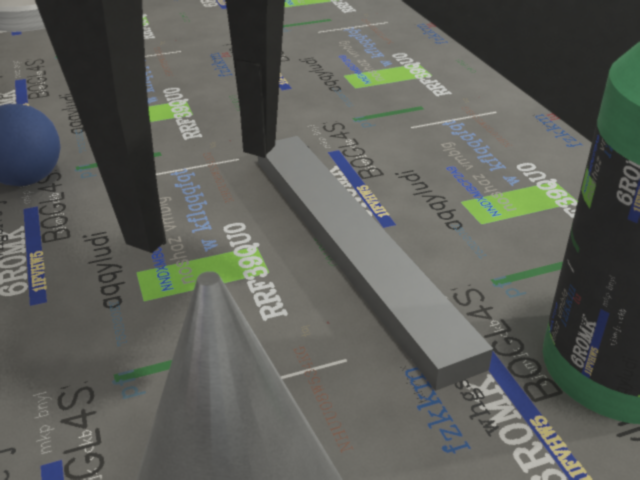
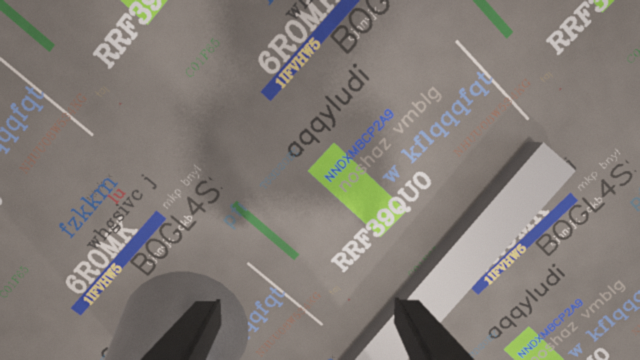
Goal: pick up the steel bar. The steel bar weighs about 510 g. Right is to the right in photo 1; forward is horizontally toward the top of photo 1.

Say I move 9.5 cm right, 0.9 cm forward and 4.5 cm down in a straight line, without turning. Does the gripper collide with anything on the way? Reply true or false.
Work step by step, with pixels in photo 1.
Path of the gripper's tip: (208, 193) to (440, 268)
Height above the table: 7.2 cm to 2.7 cm
Nothing is in the way.
Answer: false
